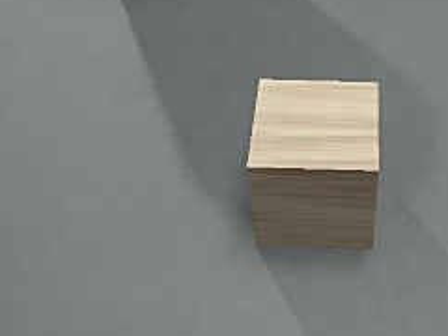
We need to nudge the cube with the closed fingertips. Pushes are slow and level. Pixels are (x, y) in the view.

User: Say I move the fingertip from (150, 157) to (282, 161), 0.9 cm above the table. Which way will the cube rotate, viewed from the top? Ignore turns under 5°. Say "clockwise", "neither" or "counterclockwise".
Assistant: clockwise

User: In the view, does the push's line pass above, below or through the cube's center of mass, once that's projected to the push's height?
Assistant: Above it

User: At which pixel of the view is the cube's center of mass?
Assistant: (316, 164)

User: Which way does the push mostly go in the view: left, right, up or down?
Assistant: right
